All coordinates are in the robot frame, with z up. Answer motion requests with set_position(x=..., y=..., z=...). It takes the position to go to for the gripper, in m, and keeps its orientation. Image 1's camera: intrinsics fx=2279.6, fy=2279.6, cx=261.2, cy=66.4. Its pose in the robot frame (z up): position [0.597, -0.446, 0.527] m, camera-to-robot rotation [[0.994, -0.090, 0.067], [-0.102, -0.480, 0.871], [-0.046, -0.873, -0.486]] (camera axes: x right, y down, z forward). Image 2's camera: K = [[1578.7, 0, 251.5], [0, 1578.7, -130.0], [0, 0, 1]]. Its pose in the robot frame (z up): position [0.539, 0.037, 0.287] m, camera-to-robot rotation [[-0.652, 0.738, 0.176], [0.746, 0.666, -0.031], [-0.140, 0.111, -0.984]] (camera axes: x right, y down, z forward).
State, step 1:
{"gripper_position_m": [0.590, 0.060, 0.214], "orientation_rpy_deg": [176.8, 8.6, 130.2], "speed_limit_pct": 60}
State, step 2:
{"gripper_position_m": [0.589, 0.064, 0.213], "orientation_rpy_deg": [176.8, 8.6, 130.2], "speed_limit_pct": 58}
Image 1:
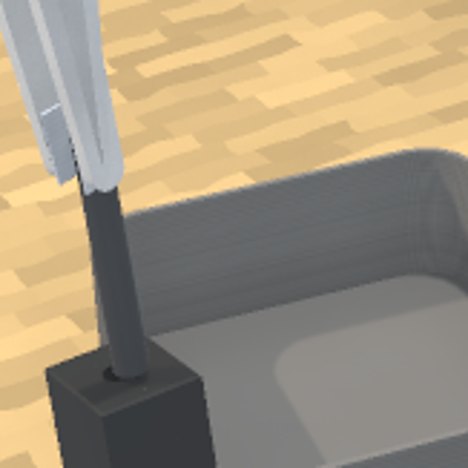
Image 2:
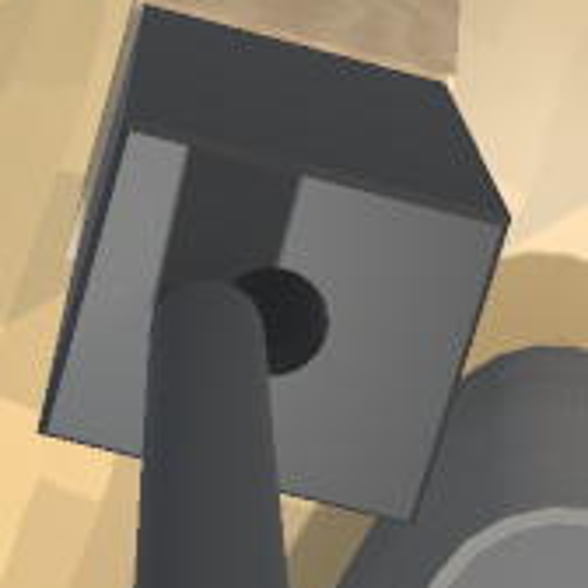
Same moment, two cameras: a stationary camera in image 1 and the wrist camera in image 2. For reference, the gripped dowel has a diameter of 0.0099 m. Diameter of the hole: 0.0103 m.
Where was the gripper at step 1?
[0.590, 0.060, 0.214]

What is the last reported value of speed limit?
58%
